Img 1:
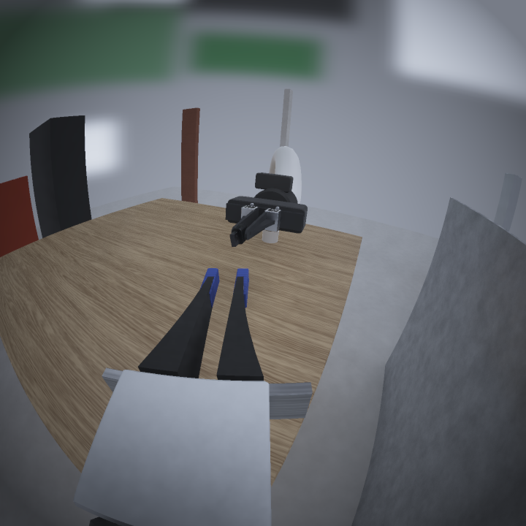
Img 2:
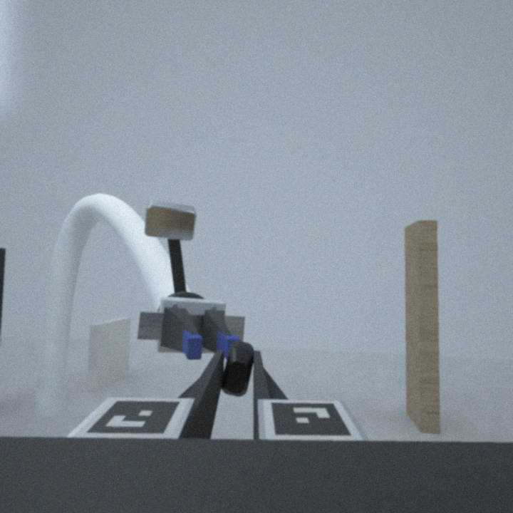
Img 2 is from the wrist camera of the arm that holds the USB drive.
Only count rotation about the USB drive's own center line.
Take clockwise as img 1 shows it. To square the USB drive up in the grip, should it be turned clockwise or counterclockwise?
clockwise

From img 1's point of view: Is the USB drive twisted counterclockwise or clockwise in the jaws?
counterclockwise

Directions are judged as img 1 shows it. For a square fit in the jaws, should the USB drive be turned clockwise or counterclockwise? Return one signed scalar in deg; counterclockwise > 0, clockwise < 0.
-12

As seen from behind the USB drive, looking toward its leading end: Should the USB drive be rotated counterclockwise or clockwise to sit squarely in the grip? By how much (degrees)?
12° counterclockwise
